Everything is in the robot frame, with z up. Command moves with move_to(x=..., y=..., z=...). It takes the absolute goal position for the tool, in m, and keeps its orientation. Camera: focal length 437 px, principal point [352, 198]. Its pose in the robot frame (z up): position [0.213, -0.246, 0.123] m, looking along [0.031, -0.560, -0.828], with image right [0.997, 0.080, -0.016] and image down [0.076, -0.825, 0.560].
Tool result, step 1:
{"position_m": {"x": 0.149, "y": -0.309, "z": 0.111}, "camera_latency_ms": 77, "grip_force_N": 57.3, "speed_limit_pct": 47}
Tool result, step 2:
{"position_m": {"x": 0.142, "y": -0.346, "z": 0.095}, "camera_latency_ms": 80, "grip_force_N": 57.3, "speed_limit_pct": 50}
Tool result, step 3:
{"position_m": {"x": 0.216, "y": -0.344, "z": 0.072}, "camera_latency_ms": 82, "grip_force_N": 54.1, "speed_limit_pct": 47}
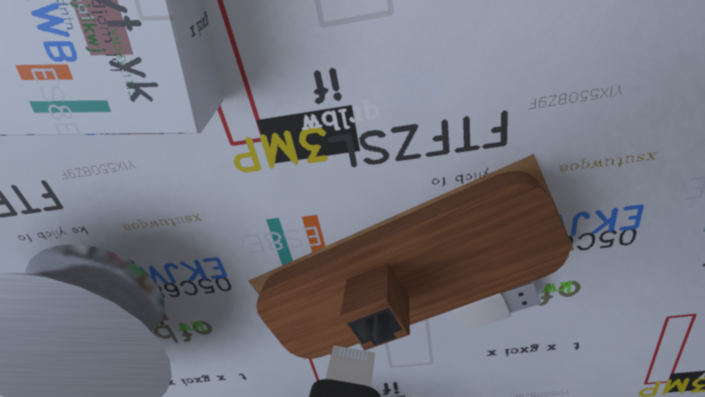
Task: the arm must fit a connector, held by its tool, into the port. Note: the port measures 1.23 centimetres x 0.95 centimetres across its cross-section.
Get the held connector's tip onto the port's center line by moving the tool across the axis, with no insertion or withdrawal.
move_to(x=0.222, y=-0.347, z=0.073)
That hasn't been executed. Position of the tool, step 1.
{"x": 0.149, "y": -0.309, "z": 0.111}
